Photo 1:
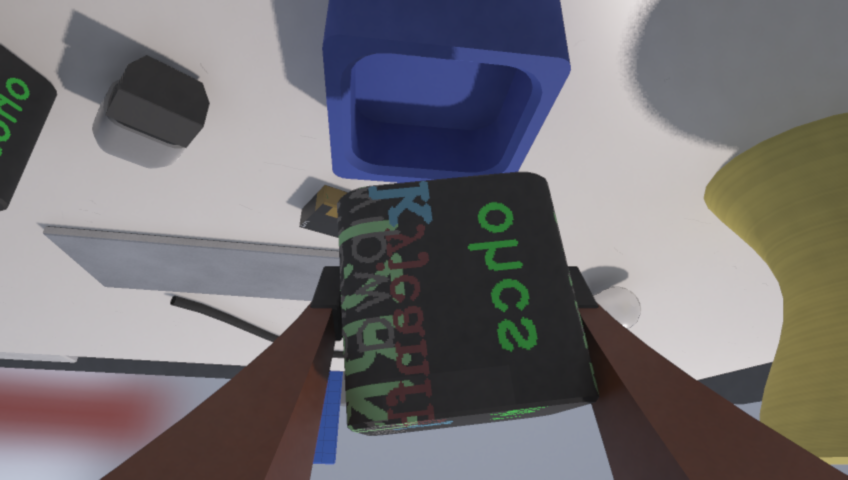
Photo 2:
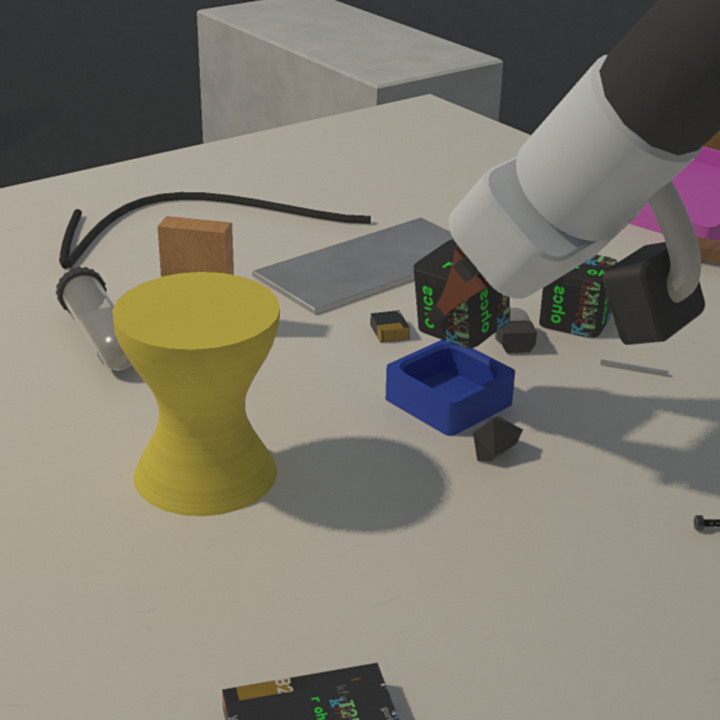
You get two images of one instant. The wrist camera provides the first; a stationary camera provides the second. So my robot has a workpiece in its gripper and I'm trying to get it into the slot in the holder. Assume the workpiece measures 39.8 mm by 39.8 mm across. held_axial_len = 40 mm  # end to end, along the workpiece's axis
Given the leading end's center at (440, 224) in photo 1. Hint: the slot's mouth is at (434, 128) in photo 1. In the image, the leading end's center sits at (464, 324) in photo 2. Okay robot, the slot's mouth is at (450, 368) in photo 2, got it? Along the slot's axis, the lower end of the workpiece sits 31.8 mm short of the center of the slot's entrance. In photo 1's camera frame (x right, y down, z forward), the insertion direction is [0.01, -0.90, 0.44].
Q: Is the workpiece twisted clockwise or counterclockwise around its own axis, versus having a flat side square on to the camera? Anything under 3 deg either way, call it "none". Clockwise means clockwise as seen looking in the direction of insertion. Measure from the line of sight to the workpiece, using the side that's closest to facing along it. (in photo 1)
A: Clockwise

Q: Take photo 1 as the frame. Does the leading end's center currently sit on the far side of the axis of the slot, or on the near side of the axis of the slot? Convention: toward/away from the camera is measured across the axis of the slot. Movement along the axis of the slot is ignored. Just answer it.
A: Near side

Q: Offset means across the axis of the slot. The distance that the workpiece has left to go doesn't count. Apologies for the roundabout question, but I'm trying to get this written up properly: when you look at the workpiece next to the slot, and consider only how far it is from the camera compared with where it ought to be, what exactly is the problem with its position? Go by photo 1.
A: It's too close to the camera

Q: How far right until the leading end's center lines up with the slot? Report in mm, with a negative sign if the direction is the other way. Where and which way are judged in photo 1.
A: -1

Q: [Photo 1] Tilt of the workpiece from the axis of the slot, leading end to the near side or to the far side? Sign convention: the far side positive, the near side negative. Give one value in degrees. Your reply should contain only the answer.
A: -3

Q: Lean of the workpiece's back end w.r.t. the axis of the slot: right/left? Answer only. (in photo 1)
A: Right

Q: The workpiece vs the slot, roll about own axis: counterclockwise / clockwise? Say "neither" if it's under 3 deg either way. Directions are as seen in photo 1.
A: Counterclockwise

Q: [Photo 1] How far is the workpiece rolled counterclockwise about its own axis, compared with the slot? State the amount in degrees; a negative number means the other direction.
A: 7
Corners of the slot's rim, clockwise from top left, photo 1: (348, 56), (543, 76), (495, 180), (351, 169)
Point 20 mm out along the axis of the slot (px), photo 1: (434, 196)
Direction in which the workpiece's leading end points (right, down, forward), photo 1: [-0.11, -0.91, 0.39]
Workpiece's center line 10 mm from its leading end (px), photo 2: (463, 308)
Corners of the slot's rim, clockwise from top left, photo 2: (397, 366), (449, 342), (504, 370), (451, 396)
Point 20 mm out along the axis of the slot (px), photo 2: (452, 337)
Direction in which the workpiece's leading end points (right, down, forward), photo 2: [0.10, 0.83, 0.56]
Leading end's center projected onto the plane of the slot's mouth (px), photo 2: (460, 374)
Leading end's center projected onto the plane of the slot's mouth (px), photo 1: (440, 107)
